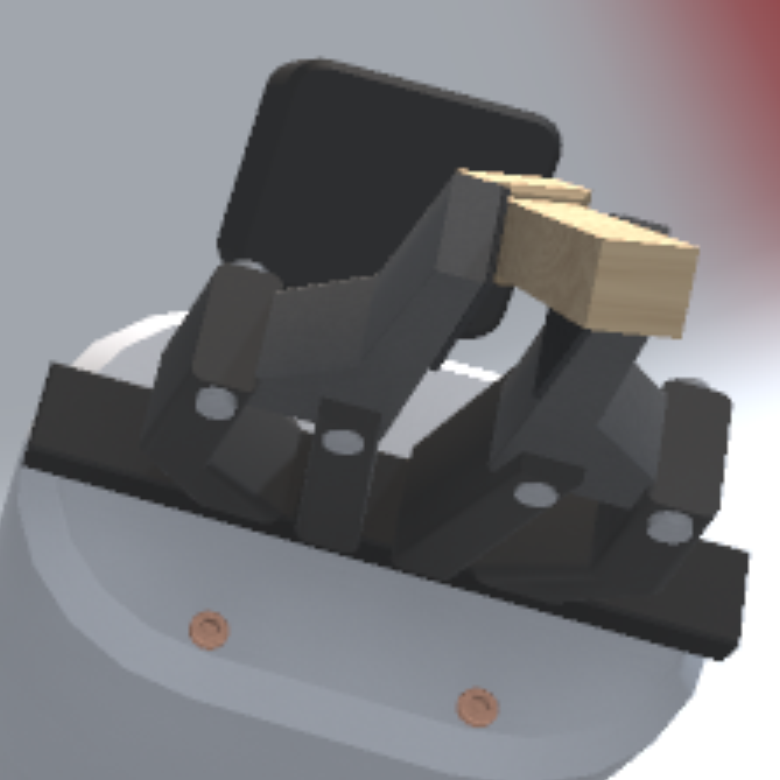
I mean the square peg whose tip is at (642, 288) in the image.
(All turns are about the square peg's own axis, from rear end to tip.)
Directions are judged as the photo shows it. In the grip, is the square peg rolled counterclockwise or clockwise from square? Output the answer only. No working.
counterclockwise
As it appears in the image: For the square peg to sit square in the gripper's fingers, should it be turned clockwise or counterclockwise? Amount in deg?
9° clockwise
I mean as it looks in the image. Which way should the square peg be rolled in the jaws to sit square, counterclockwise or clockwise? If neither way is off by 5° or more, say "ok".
clockwise
